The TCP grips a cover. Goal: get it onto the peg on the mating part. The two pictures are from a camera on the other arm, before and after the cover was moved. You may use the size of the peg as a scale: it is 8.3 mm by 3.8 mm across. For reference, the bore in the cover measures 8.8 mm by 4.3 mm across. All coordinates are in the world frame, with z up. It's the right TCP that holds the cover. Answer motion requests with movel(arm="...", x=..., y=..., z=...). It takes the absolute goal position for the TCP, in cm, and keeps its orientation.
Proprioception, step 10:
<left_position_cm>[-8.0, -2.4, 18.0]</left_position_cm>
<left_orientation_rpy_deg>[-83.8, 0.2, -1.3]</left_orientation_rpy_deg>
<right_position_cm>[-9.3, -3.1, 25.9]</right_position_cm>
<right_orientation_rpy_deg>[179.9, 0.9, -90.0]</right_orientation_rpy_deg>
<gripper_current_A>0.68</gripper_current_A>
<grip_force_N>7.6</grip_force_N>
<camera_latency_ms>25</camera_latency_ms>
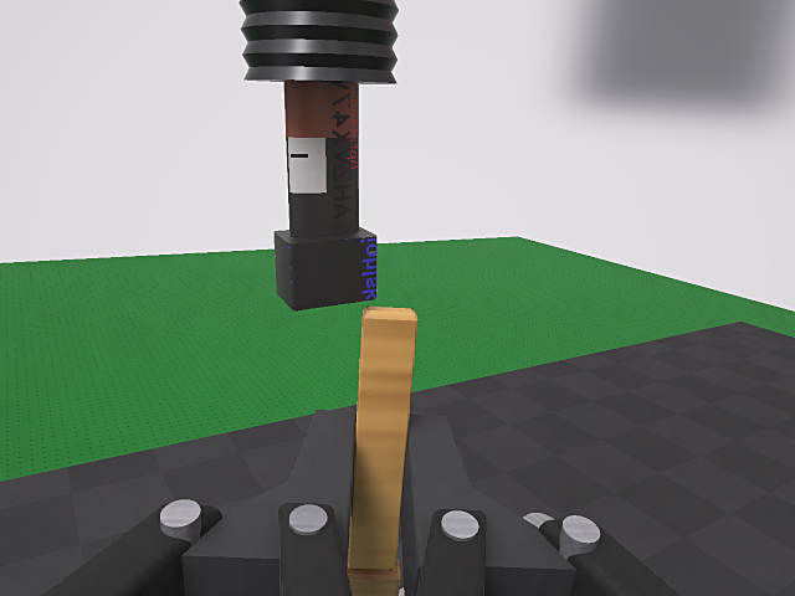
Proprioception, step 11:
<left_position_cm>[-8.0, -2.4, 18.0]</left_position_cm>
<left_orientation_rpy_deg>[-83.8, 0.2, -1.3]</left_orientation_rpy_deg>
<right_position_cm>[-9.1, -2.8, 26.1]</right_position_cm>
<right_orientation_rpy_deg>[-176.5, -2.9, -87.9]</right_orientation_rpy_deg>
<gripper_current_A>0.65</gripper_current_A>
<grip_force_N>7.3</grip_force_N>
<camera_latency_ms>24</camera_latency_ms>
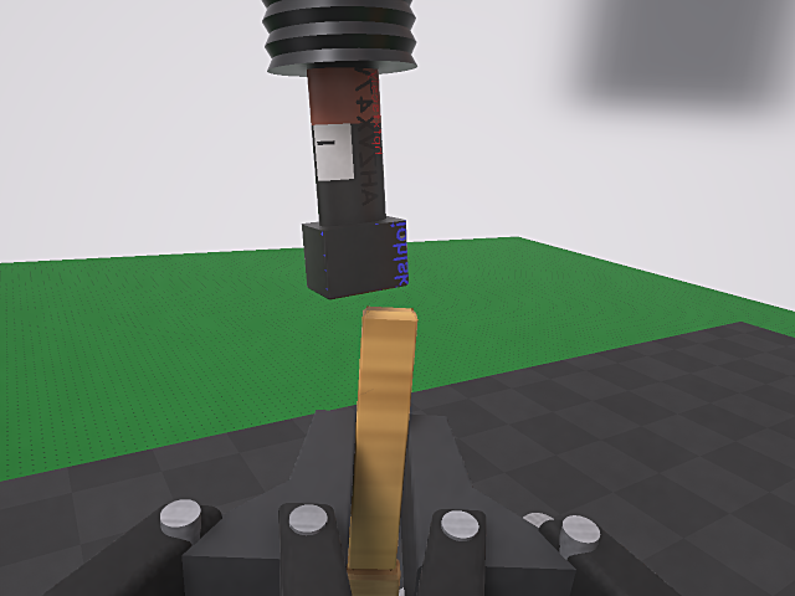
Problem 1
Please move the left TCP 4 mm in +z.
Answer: movel(arm="left", x=-8.0, y=-2.4, z=18.4)
